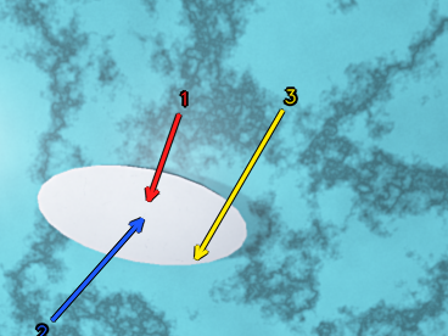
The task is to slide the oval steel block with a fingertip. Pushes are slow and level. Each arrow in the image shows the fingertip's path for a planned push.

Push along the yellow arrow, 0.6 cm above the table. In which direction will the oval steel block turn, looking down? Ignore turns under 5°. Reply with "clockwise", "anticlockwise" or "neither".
clockwise
